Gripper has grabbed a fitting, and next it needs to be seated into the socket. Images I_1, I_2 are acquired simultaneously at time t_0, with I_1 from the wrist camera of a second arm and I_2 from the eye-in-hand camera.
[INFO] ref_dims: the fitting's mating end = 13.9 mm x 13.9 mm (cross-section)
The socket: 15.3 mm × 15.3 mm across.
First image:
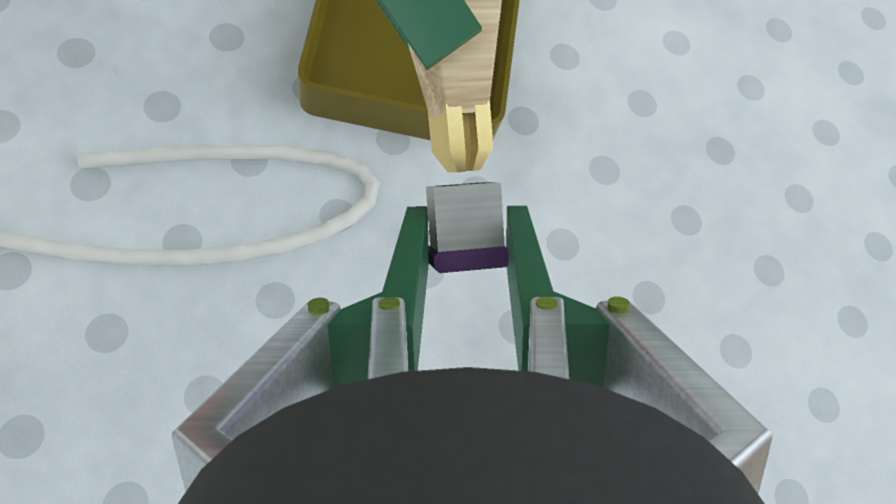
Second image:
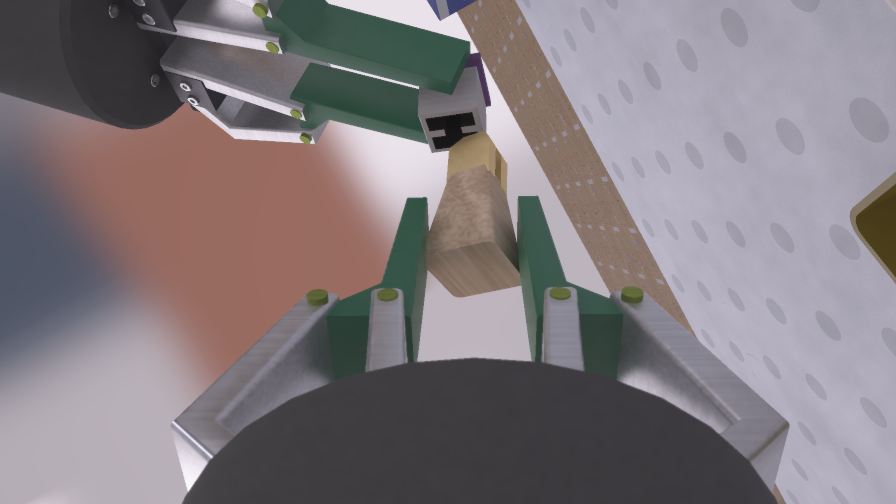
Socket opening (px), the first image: (461, 184)
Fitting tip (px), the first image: (463, 171)
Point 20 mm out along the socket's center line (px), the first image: (456, 114)
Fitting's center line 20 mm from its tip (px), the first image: (457, 103)
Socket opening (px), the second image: (453, 131)
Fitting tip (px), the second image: (479, 141)
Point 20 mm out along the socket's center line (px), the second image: (453, 180)
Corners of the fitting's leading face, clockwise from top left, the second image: (463, 137), (484, 130), (494, 145), (473, 151)
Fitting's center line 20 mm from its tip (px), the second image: (476, 190)
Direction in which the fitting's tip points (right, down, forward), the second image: [0.06, -0.84, 0.54]
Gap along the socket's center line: 3.7 mm
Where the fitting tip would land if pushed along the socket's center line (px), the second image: (479, 132)
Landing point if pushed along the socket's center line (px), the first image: (464, 183)
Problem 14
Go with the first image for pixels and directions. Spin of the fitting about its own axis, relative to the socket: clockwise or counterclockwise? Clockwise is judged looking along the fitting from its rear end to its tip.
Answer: Counterclockwise
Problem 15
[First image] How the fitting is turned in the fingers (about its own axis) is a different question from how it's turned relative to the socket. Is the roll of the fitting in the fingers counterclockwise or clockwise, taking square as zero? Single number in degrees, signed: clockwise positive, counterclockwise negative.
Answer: -25
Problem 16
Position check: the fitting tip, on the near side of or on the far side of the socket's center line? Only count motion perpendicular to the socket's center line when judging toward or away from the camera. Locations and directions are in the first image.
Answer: Far side
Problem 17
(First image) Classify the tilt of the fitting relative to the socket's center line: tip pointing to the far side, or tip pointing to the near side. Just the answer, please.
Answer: Far side
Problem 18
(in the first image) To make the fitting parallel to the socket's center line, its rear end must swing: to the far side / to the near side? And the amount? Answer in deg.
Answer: 3° to the far side
